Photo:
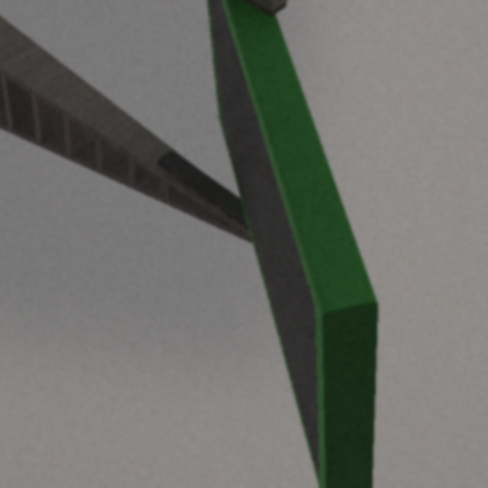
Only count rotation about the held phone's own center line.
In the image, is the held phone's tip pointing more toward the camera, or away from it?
toward
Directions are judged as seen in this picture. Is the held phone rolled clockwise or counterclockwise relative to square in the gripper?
counterclockwise
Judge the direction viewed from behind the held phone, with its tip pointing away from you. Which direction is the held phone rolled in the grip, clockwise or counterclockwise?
clockwise
